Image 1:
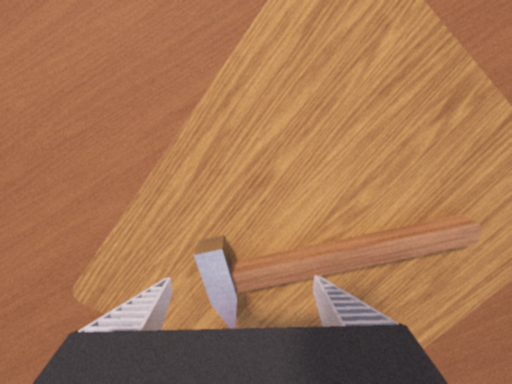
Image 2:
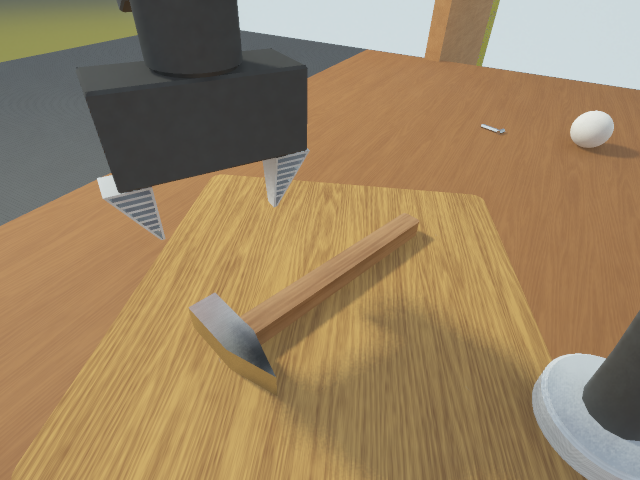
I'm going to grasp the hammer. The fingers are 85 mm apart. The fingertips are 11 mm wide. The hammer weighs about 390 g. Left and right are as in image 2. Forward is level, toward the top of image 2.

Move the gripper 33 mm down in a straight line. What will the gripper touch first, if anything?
Nothing
